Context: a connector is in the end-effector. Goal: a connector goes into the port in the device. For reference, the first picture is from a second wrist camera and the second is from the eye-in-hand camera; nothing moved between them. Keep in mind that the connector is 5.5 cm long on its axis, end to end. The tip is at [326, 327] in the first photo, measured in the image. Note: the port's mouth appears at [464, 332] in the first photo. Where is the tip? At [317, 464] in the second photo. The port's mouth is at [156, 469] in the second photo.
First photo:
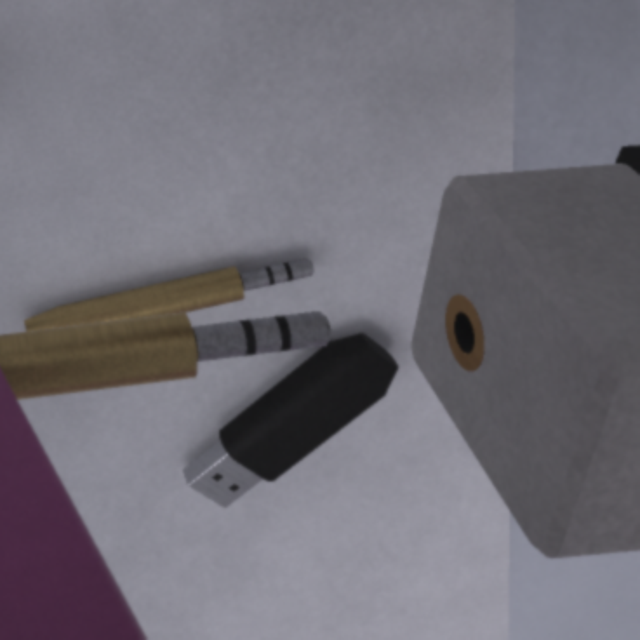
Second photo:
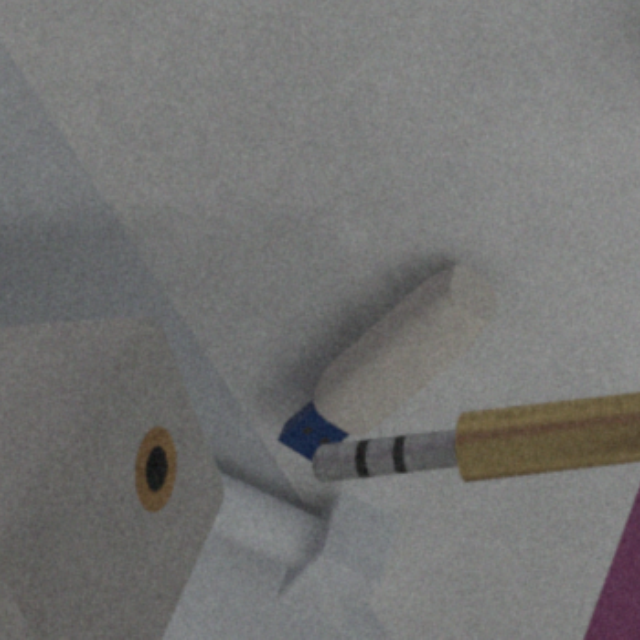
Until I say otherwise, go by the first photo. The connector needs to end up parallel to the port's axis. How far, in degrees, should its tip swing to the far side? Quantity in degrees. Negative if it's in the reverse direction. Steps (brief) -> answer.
If it were straight, the connector would be seen about 70° from end-on
It's seen about 72° from end-on
Its rear end leans 72 - 70 = 2° to the far side, so its tip points to the near side
Final answer: 2
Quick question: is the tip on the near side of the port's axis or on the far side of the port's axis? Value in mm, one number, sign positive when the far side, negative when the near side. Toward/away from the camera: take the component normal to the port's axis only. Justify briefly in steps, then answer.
The first photo: tip at [326, 327], port at [464, 332]
The second photo: tip at [317, 464], port at [156, 469]
Let g be the gap along the axis, d the offset away from the first photo's camera, and s the offset downward in the first photo
s ≈ -1.6 mm
In the first photo it looks 12.5 mm out along the axis: 0.9 g + 0.44 d = 12.5
In the second photo it looks 0.8 mm across the axis (down is positive): -1.0 d - 0.08 s = 0.8
Solving: g = 14.2 mm, d = -0.7 mm
Final answer: -0.7
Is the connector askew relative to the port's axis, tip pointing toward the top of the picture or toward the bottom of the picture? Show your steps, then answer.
Tip at [326, 327]
30 mm back along its center line: [30, 364]
If it were straight, that would be at [29, 352]
The difference has a component of 12.3 px toward the bottom of the picture
At about 10.3 px/mm, that's 12.3 / 10.3 = 1.2 mm
Its rear end leans asin(1.2 / 30) = 2° that way, so its tip points toward the top of the picture
Final answer: up
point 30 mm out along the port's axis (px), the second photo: [481, 442]
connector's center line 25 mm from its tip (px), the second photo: [580, 433]
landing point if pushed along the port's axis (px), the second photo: [164, 477]
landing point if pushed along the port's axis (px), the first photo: [464, 316]
